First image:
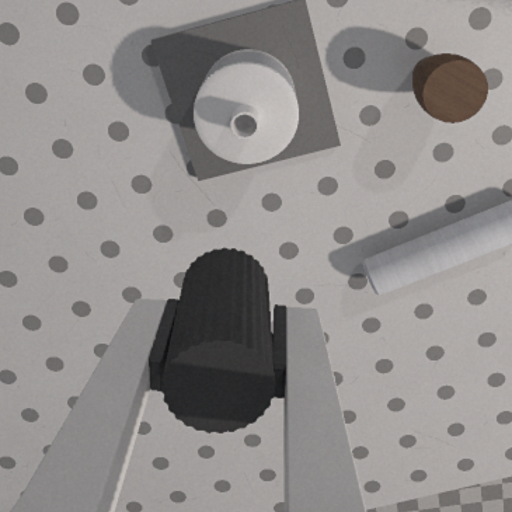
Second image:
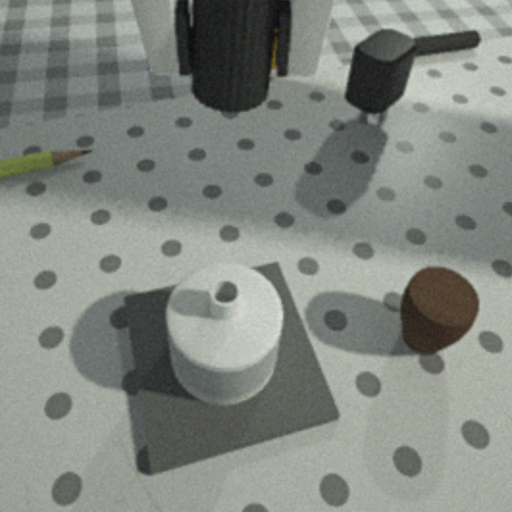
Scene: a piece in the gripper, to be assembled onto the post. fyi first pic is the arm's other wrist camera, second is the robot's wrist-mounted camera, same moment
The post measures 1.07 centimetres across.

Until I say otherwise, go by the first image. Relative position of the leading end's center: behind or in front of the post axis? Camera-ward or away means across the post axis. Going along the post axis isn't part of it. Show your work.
The first image: leading end at (225, 285), post at (244, 125)
The second image: leading end at (229, 89), post at (225, 291)
Let g be the gap along the axis, d the offset away from the first image's camera, and s the offset to the right in the first image
s ≈ 0.3 mm
In the first image it looks 32.3 mm out along the axis: 0.33 g + 0.95 d = 32.3
In the second image it looks 43.3 mm out along the axis: 0.53 g - 0.84 d - 0.09 s = 43.3
Solving: g = 87.5 mm, d = 3.6 mm
Answer: behind

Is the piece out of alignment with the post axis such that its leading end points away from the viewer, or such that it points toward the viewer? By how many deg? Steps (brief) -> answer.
If it were straight, the piece would be seen about 37° from end-on
It's seen about 34° from end-on
Its tail end leans 37 - 34 = 3° toward the viewer, so its leading end points away from the viewer
Answer: away, 3°

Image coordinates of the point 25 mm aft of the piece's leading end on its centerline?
(219, 383)

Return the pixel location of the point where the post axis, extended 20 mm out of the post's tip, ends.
(242, 145)

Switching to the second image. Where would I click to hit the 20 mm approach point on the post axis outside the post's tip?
(226, 256)

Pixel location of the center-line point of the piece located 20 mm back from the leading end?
(235, 5)

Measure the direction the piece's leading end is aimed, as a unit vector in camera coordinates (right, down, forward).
[-0.06, 0.75, 0.66]

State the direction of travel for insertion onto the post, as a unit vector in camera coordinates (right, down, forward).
[-0.03, 0.72, 0.69]

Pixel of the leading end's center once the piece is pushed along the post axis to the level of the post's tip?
(224, 301)

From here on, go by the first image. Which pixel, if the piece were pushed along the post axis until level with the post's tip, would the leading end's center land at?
(244, 135)

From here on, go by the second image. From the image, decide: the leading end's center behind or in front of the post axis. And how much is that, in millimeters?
in front, 3.8 mm

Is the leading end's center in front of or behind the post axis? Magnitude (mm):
in front, 3.8 mm
